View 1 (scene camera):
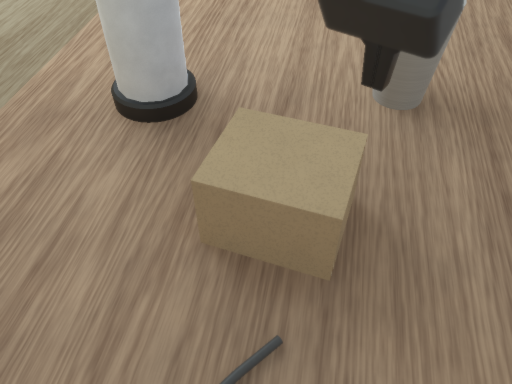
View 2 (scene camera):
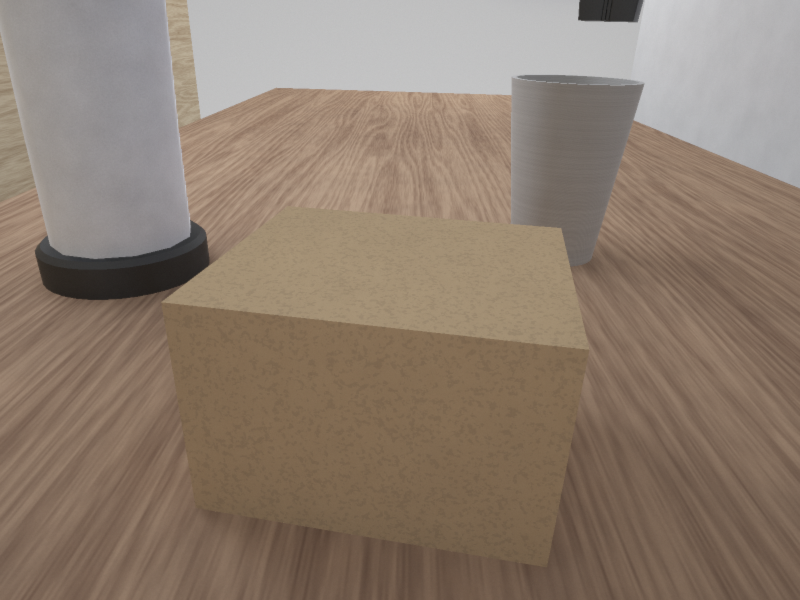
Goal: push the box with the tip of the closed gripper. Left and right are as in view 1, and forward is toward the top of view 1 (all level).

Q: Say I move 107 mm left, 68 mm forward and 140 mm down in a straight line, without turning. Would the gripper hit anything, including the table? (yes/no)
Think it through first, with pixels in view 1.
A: Path of the gripper's tip: (375, 84) to (215, 176)
Height above the table: 135 mm to -5 mm
After 90 mm, a finger hits the box at (276, 141).
Answer: yes
